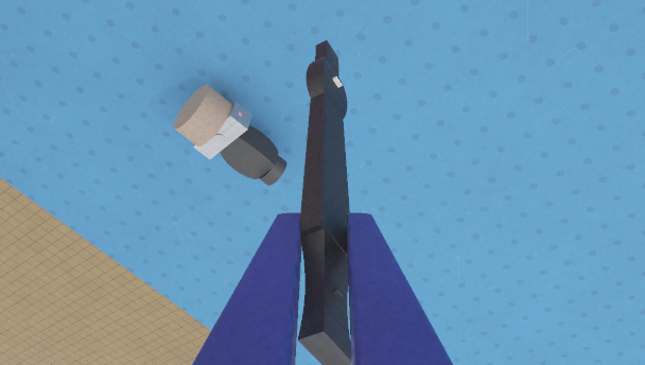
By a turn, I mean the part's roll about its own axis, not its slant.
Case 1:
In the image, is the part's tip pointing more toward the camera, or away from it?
away

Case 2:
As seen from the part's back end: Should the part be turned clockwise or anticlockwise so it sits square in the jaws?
clockwise

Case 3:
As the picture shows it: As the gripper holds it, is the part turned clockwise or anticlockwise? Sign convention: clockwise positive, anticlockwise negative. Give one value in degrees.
-29
